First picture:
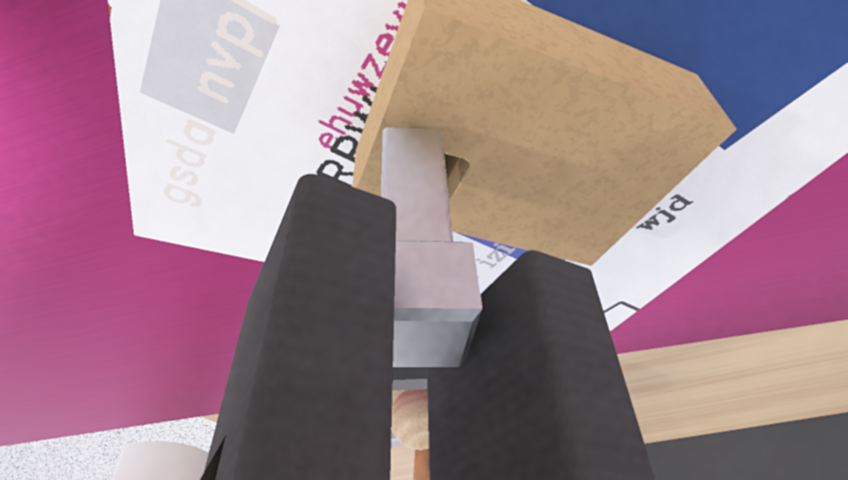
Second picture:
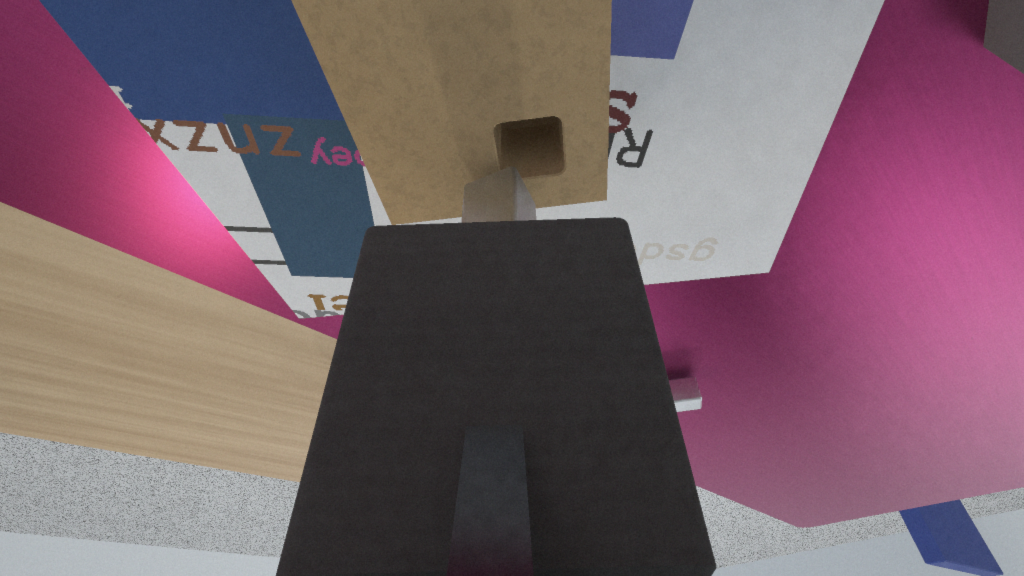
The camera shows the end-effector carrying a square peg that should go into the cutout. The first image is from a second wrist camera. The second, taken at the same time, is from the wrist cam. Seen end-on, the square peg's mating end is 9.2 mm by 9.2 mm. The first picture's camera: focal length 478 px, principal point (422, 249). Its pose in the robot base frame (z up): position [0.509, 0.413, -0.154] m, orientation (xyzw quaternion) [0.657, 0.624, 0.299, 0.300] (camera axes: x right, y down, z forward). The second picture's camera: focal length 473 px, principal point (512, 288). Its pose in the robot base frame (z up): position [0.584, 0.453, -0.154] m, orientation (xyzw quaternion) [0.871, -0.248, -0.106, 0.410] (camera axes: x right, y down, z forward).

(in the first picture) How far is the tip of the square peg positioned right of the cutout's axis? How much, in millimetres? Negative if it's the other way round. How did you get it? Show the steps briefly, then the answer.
Leading end at (411, 150), cutout at (433, 176)
Gap along the axis ≈ 2.2 mm
Pushed straight in, it lands at (410, 141)
Its miss has a component of 21.1 px left
Scale that way ≈ 5.88 px/mm
Offset = 21.1 / 5.88 = 3.6 mm
Final answer: -3.6
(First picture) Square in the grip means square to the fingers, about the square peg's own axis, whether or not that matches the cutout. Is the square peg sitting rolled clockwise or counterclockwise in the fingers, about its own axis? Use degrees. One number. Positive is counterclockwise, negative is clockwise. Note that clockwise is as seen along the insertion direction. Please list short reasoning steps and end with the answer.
Across its leading end, its midline runs from (385, 149) to (436, 151)
Square in the fingers, that would run from (387, 141) to (433, 158)
So it's rolled about 23° counterclockwise
Final answer: 23
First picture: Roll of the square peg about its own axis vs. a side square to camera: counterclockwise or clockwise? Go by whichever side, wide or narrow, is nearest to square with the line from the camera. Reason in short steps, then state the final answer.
Across its leading end, its midline runs from (385, 149) to (436, 151)
Square to the camera, that would run from (385, 151) to (436, 149)
So it's rolled about 5° clockwise
Final answer: clockwise
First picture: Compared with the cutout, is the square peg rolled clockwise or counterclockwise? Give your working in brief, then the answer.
Across its leading end, its midline runs from (385, 149) to (436, 151)
Matched to the cutout, that would run from (386, 143) to (434, 156)
So it's rolled about 17° counterclockwise
Final answer: counterclockwise
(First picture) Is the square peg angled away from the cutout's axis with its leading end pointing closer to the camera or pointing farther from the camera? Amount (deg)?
closer, 1 degree
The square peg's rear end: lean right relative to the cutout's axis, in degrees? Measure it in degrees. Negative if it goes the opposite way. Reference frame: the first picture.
1
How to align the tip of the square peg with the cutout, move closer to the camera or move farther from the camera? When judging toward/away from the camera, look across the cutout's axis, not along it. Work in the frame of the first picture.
farther
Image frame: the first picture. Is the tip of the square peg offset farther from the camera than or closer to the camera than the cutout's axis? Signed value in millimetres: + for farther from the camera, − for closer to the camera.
-7.6
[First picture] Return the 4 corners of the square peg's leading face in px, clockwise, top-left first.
(386, 128), (438, 130), (433, 170), (385, 168)
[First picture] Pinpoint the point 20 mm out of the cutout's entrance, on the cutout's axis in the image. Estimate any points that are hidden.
(437, 265)
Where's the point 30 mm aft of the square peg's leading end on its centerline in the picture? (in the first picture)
(416, 308)
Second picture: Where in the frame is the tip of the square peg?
(500, 194)
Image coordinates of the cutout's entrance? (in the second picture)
(530, 150)
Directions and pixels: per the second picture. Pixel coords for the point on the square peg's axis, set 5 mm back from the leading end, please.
(500, 214)
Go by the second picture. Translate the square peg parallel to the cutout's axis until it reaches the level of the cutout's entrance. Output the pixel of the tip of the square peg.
(500, 186)
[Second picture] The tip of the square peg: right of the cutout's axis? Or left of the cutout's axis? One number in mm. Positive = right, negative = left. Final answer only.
-5.0
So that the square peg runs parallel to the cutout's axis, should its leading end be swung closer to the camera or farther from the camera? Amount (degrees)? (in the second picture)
closer, 1 degree
